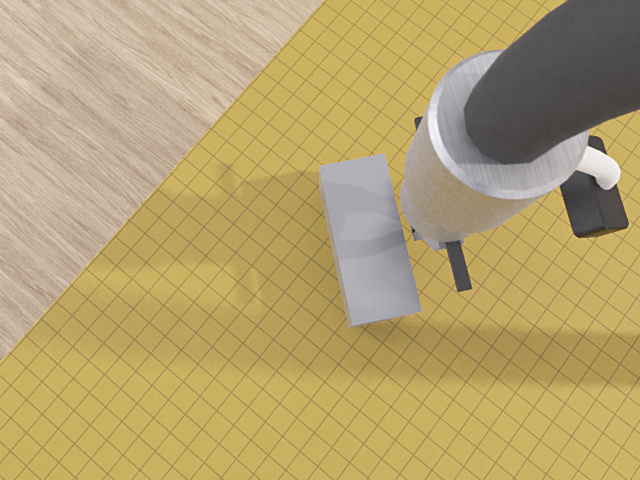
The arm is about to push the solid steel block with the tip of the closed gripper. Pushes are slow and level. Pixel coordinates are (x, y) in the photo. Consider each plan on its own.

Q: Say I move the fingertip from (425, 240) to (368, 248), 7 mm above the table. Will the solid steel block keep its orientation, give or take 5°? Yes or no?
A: Yes

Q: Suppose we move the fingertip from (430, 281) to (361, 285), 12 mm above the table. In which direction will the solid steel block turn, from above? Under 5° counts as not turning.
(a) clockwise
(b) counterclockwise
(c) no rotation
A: a

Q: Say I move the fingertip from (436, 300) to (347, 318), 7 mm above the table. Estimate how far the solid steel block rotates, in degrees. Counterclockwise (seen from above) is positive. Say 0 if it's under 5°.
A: -42

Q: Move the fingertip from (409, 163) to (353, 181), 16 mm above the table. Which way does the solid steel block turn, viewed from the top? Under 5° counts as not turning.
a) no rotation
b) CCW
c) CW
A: b

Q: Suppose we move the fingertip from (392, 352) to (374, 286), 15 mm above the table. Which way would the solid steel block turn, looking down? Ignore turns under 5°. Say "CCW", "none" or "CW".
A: none

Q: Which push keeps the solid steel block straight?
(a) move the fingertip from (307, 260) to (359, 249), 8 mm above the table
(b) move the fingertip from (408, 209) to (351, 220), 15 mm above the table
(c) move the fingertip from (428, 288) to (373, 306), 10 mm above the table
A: (a)

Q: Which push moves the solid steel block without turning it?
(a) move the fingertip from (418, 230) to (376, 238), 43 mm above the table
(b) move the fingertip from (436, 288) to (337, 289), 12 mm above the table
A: (a)
